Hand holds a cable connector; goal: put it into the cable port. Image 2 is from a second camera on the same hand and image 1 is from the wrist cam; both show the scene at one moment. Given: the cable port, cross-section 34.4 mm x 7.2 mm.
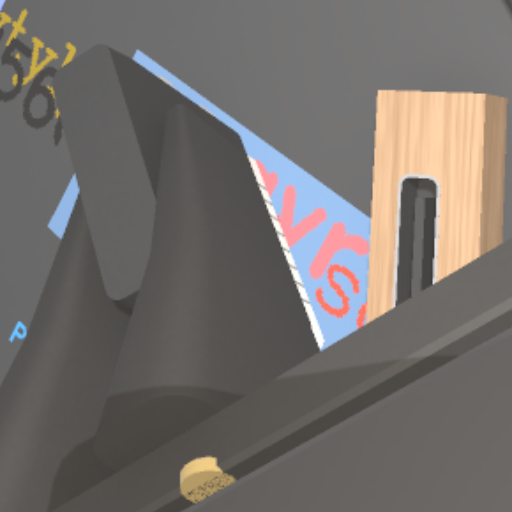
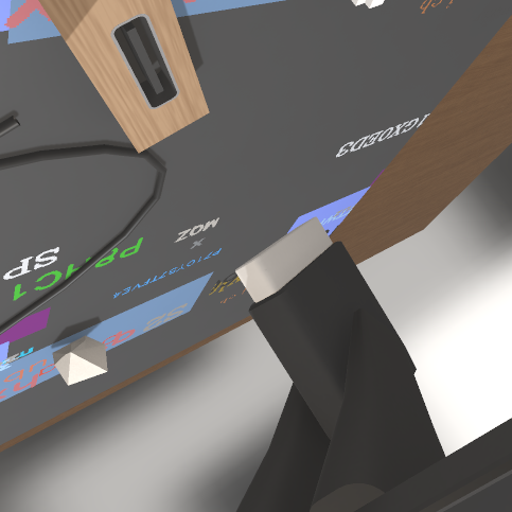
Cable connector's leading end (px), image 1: [271, 254]
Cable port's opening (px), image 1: [415, 270]
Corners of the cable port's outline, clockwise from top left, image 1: [401, 176], [437, 179], [429, 367], [393, 361]
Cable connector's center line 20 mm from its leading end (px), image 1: [205, 218]
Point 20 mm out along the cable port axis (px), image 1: [367, 275]
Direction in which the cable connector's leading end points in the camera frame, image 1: [0.51, 0.43, 0.75]
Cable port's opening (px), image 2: [148, 66]
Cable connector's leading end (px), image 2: [279, 240]
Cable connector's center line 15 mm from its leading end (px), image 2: [314, 298]
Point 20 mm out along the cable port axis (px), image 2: [195, 135]
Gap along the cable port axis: 48.9 mm
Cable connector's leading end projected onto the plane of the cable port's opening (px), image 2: [163, 70]
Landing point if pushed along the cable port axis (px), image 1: [403, 245]

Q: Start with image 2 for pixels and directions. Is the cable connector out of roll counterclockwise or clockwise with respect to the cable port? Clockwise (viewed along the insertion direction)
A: Counterclockwise

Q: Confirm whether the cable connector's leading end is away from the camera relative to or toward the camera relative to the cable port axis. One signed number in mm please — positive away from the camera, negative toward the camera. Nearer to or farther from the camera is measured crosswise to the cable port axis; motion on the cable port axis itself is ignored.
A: 4.6

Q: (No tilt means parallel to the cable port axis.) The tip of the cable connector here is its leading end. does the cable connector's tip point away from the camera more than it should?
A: no

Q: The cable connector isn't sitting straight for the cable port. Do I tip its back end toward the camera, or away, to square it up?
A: Toward

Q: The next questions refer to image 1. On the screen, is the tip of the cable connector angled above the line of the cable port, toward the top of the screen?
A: No

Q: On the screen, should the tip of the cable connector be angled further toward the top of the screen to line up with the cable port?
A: Yes
